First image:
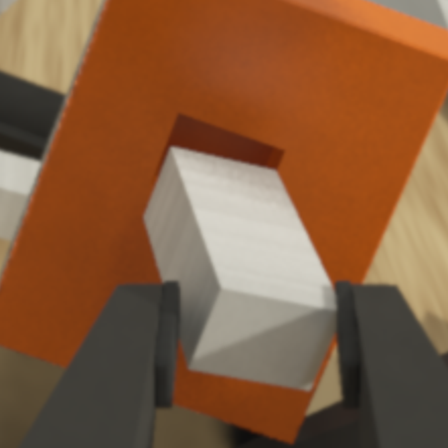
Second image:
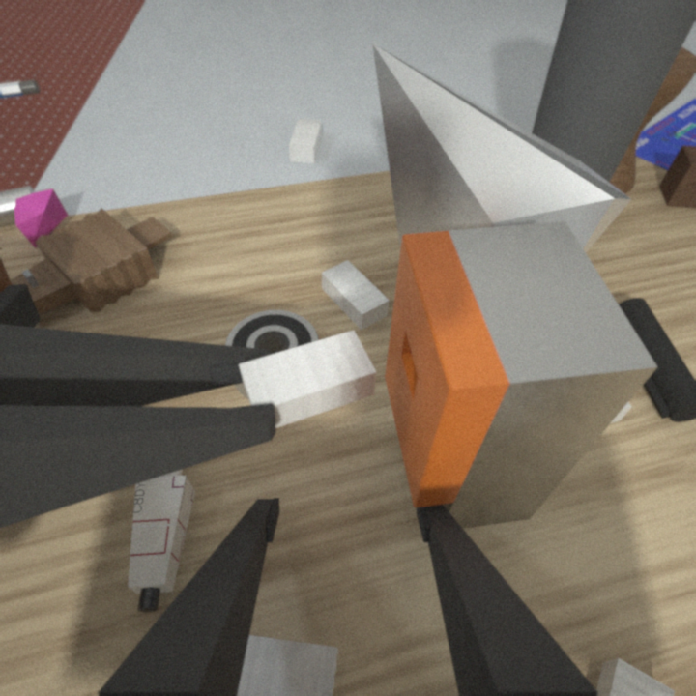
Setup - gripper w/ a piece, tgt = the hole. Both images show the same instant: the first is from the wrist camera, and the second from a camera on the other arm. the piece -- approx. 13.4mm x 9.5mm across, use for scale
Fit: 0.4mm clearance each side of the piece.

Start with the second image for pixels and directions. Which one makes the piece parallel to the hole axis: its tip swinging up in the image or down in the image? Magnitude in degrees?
down, 11°
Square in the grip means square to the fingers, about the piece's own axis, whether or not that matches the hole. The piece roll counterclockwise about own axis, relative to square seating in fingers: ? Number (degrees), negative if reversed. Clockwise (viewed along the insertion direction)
-21
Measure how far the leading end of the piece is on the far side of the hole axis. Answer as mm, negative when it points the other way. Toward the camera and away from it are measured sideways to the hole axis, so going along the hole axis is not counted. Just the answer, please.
-0.5
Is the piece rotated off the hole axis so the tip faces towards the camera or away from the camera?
away
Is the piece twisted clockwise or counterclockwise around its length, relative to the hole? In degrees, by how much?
0°
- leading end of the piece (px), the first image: (210, 194)
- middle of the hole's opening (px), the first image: (217, 167)
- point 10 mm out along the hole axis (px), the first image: (215, 203)
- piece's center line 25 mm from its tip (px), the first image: (259, 320)
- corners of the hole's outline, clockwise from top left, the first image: (178, 112), (285, 150), (256, 221), (150, 184)
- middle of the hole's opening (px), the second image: (409, 365)
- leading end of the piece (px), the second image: (363, 362)
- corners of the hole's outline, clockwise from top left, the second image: (405, 329), (418, 377), (412, 401), (401, 355)
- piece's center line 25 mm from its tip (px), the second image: (263, 394)
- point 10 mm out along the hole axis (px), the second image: (368, 369)
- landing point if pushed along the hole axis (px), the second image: (408, 357)
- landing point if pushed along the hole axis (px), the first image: (213, 154)
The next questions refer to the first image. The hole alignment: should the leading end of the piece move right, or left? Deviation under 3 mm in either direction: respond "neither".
neither
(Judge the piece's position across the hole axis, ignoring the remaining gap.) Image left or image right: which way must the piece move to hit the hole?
Image right
